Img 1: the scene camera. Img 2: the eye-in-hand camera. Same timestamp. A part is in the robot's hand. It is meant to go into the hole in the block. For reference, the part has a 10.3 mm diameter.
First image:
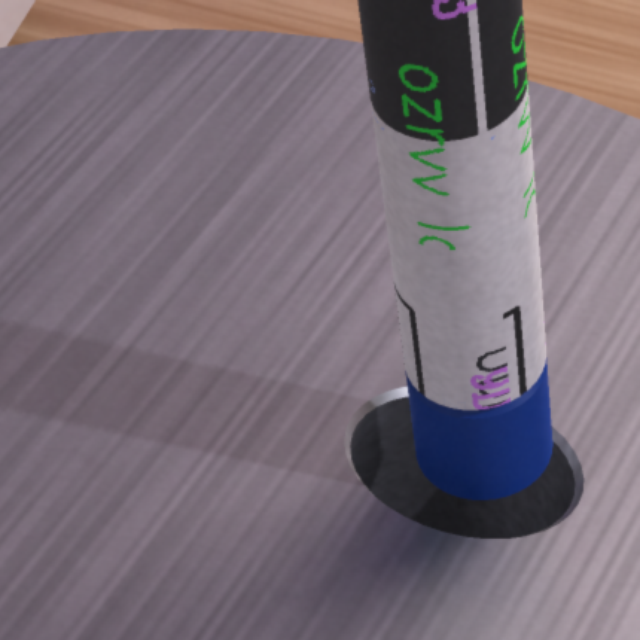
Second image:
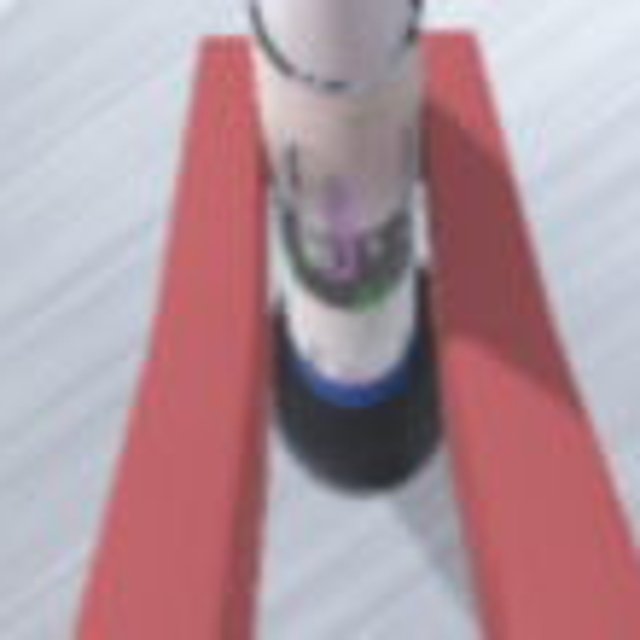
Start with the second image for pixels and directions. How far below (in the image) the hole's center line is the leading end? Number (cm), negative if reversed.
-0.1

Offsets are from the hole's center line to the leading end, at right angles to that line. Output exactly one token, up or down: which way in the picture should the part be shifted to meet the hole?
down

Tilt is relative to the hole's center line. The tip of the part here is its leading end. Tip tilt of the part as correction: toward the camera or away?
As correction, the tip should be tilted 19° toward the camera.

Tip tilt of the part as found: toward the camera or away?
As found, the tip is tilted 19° away from the camera.

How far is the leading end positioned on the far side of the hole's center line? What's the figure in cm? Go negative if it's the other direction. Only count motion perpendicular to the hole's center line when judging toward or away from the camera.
0.1

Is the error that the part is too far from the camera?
Yes
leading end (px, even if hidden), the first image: (484, 454)
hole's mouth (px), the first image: (463, 459)
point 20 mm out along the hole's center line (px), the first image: (522, 248)
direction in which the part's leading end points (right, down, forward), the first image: [0.21, 0.63, 0.75]
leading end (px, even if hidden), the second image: (352, 334)
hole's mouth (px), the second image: (361, 362)
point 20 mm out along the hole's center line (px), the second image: (271, 311)
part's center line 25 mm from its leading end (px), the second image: (349, 270)
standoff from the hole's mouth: 0.2 cm
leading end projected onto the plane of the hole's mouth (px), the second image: (359, 338)
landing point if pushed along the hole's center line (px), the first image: (480, 470)
